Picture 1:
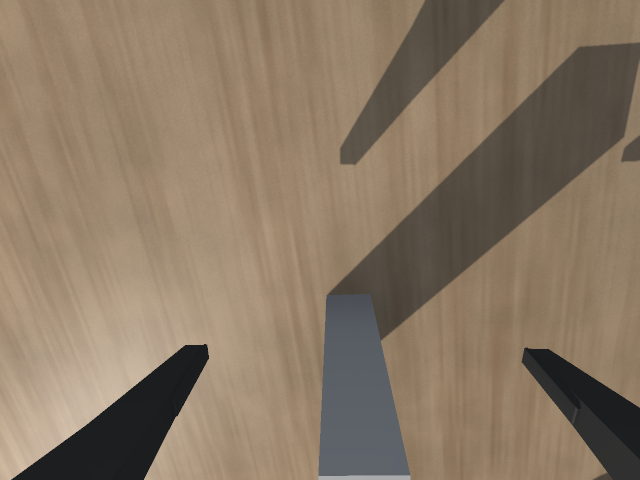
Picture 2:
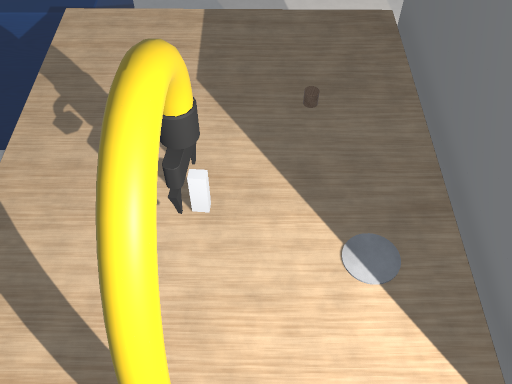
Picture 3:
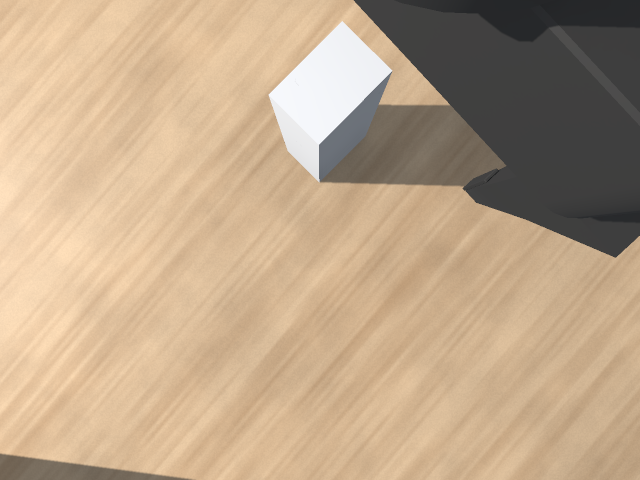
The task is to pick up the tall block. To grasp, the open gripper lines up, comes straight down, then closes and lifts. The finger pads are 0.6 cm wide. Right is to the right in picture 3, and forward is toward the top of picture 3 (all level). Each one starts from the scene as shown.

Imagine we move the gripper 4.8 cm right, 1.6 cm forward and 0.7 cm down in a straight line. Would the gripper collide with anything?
No.

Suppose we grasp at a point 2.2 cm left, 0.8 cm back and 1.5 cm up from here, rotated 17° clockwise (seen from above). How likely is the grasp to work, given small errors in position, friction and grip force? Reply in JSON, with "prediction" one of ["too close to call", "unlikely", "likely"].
{"prediction": "likely"}

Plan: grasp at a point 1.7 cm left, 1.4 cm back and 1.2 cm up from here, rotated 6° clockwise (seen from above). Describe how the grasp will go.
It's held firmly, and lifts cleanly.
